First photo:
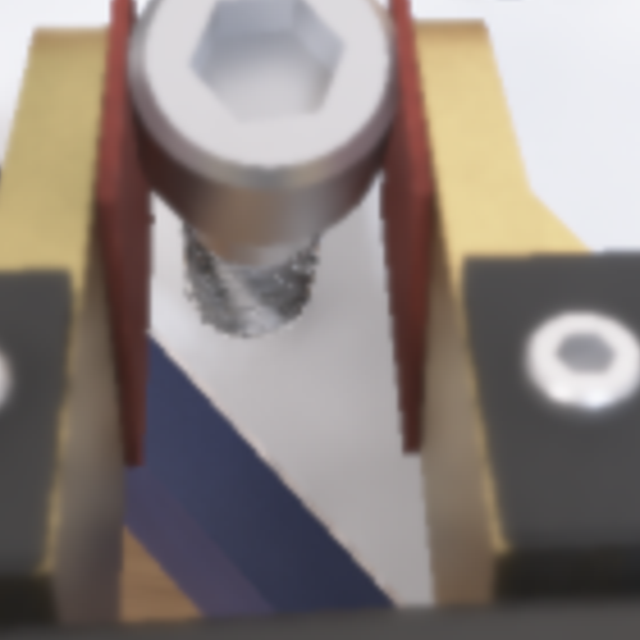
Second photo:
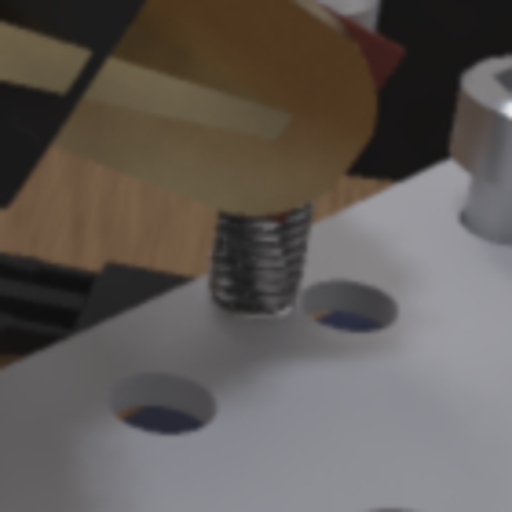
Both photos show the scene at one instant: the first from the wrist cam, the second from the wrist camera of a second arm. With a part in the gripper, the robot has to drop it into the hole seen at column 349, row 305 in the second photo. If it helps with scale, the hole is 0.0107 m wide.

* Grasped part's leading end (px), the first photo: (248, 279)
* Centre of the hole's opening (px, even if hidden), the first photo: (238, 154)
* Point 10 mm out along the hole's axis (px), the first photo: (235, 101)
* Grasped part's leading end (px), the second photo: (251, 296)
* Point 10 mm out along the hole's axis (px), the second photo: (362, 223)
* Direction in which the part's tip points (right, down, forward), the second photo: [-0.14, 0.91, 0.40]
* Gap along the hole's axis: 1.3 mm
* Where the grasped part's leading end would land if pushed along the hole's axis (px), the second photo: (250, 307)
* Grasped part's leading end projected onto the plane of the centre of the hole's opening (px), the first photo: (248, 285)
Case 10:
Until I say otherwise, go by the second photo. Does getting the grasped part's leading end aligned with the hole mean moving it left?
No
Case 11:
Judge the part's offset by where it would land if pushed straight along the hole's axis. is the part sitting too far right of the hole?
no
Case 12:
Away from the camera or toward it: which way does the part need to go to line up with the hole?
away
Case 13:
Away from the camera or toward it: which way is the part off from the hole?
toward
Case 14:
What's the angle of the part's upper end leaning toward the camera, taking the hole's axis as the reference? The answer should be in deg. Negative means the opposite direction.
2.7
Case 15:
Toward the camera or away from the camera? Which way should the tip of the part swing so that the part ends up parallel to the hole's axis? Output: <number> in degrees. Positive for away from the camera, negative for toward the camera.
-2.7
